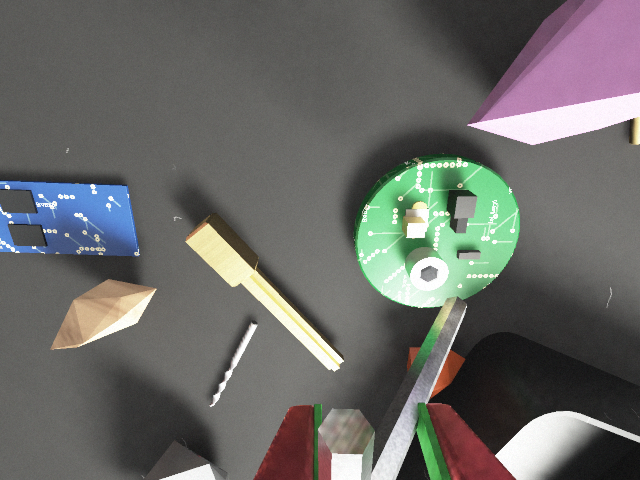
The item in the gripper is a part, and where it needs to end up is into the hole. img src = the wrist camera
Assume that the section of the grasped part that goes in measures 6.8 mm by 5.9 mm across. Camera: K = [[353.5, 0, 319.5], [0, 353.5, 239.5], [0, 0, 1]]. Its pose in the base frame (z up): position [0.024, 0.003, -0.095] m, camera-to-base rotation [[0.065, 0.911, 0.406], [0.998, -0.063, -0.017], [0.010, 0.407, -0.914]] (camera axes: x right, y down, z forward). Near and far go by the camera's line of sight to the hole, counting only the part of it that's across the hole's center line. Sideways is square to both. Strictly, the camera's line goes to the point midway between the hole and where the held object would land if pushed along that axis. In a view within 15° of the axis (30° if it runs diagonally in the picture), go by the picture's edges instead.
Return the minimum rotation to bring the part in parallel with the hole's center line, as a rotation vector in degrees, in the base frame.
[-33, 1, 0]
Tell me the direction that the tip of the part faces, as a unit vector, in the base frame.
[0.02, 0.54, -0.84]
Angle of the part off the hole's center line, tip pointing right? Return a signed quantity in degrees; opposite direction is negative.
27
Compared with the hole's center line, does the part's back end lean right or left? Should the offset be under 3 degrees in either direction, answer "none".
left
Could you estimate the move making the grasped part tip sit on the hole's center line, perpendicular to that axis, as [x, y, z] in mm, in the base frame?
[3.8, -0.5, 0.0]
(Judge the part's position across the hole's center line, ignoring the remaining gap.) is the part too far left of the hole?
no
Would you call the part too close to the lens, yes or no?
Yes
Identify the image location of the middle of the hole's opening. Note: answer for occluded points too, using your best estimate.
[429, 274]
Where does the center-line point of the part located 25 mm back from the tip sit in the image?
[432, 355]
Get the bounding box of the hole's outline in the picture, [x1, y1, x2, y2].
[420, 266, 438, 282]
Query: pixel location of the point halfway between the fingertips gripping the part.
[368, 413]
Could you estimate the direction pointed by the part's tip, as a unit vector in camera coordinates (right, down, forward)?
[0.53, -0.36, 0.77]
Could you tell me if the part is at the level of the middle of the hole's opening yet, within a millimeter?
no
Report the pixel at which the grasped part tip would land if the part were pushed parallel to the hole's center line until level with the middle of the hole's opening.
[431, 265]
